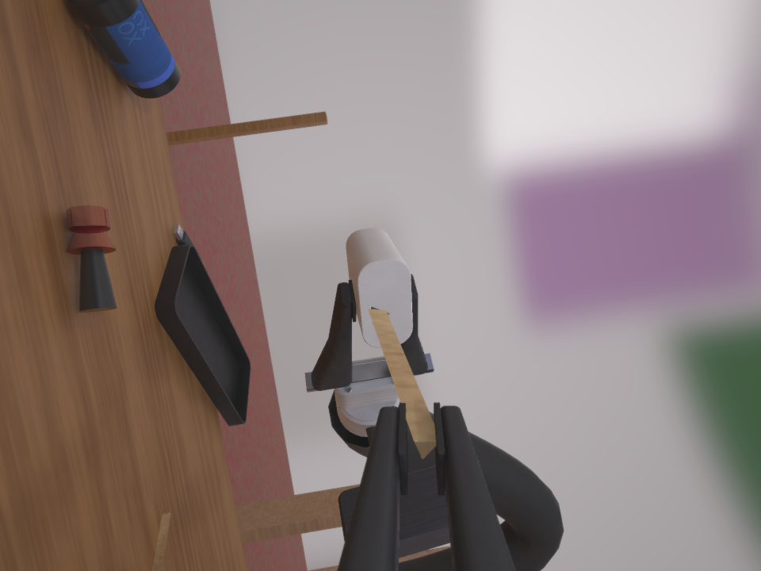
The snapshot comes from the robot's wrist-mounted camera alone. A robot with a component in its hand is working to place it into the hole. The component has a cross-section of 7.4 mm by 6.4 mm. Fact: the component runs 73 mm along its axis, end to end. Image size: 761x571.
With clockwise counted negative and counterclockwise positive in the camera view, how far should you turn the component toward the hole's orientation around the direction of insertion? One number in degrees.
-16.4°
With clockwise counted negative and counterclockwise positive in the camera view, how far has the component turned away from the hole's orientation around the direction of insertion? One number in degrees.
+16.4°
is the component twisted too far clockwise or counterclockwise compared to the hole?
counterclockwise
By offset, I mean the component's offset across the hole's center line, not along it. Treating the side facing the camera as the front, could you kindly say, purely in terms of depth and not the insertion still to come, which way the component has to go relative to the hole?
Toward the back
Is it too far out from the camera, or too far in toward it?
Too far in toward the camera, 8 mm.
